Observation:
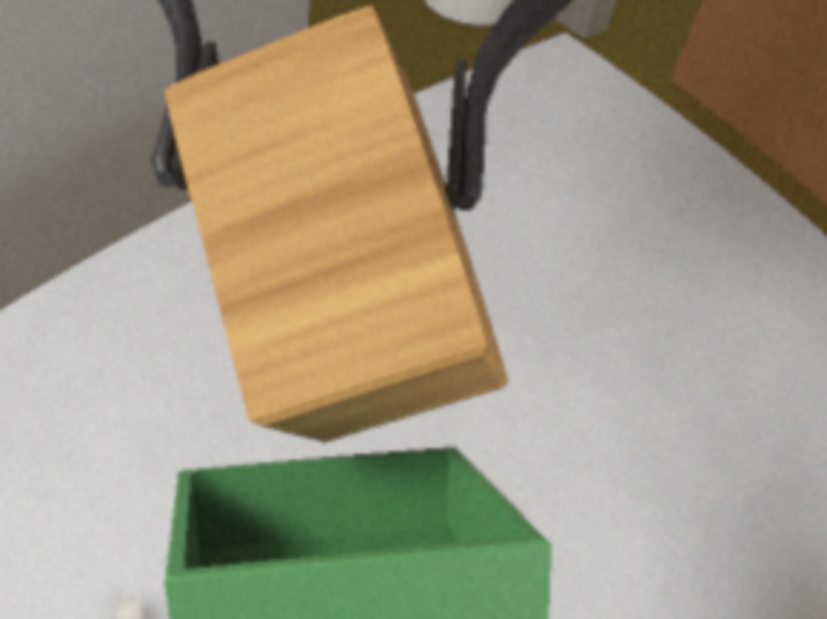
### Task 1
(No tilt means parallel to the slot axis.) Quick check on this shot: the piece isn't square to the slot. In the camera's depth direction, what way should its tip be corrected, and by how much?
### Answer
Away from the camera, 23°
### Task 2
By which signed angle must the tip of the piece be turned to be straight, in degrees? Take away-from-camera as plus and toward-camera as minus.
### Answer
+23°
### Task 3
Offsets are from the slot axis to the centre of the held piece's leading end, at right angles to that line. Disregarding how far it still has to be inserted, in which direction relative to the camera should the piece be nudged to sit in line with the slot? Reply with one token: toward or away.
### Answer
toward
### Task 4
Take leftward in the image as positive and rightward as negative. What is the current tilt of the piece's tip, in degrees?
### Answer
-13°
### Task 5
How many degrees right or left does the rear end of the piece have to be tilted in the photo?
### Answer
13° right.
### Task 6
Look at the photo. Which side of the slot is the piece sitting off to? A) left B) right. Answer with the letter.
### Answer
B
